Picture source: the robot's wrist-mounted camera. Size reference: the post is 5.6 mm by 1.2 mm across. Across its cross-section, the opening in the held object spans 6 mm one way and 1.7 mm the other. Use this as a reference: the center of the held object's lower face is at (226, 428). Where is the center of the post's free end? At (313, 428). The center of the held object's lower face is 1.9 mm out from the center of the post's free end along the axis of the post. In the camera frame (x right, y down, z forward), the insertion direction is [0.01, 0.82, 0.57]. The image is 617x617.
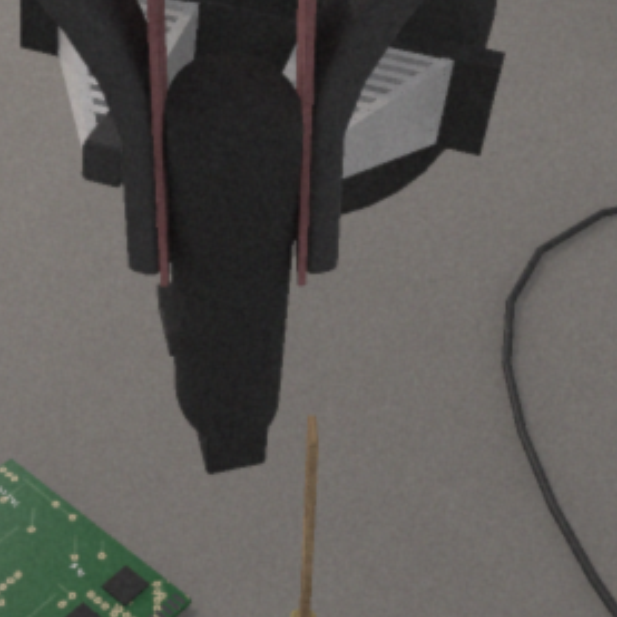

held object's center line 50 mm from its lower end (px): (232, 198)
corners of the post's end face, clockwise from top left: (307, 413), (316, 413), (318, 444), (309, 444)
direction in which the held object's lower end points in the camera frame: [-0.01, 0.63, 0.78]
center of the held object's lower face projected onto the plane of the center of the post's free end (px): (226, 438)
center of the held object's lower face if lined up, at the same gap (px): (313, 418)
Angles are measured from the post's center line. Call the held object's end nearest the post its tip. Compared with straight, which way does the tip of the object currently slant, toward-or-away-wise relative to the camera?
Away from the camera
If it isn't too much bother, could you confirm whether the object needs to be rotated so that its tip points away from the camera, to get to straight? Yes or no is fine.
No
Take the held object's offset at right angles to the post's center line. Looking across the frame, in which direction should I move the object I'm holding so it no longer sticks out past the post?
To the right.
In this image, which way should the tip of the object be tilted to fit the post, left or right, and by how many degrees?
Right, 1.8 degrees
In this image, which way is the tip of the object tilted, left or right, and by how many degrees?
Left, 1.8 degrees
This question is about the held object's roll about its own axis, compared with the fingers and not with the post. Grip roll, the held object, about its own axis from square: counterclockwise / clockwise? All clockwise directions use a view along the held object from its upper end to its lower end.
counterclockwise
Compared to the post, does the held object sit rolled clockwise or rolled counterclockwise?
counterclockwise
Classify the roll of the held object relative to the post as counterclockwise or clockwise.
counterclockwise
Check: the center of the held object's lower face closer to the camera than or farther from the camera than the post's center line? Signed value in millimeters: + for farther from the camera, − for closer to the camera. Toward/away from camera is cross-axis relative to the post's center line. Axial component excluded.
-2.1
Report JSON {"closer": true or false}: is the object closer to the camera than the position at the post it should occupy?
{"closer": true}
